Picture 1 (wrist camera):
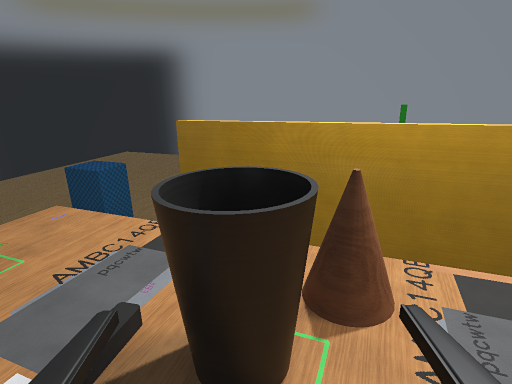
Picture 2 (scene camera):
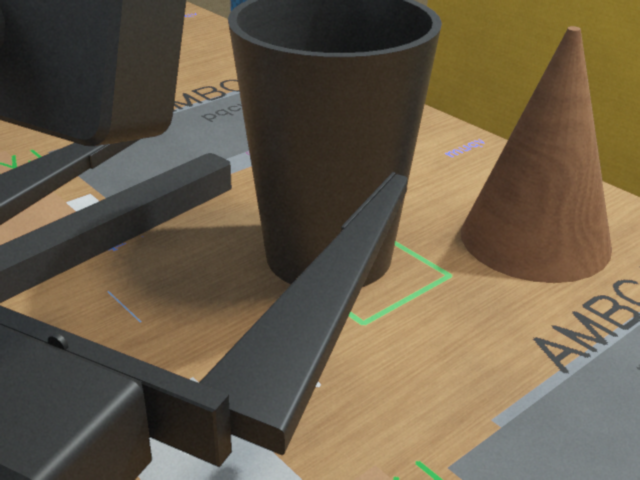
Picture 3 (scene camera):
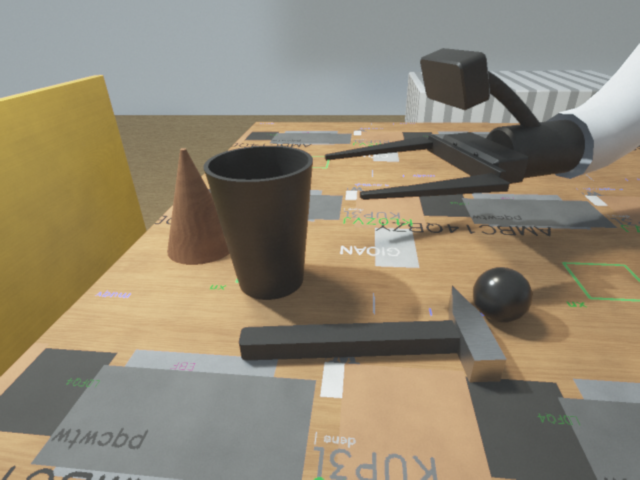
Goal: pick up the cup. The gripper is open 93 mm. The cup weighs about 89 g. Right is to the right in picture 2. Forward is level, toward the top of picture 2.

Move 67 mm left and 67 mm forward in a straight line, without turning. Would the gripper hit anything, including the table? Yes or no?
No
